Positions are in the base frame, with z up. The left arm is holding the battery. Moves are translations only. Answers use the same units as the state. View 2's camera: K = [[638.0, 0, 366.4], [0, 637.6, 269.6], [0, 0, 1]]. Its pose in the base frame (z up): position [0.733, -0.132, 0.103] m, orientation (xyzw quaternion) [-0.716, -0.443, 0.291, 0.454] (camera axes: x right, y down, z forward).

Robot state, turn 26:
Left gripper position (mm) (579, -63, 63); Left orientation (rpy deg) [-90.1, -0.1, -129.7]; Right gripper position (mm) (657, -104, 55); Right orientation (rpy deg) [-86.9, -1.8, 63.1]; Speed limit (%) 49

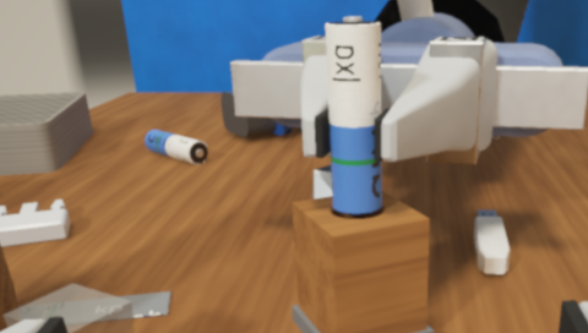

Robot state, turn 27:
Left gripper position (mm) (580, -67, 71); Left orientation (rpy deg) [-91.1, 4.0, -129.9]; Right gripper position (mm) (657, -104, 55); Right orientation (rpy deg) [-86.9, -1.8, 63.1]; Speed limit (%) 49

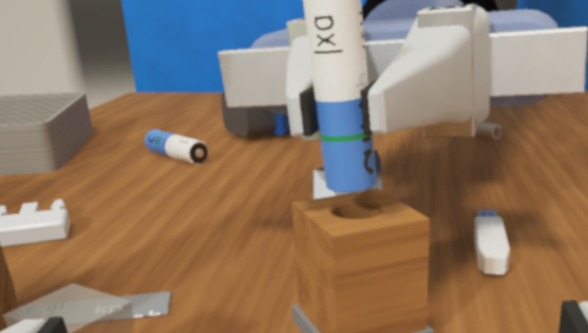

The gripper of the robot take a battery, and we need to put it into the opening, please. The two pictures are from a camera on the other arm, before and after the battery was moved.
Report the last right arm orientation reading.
[-86.9, -1.8, 63.1]
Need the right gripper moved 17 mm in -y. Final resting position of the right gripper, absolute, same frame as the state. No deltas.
(657, -121, 55)
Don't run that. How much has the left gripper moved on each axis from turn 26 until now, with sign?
(1, -4, 8)
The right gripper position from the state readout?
(657, -104, 55)
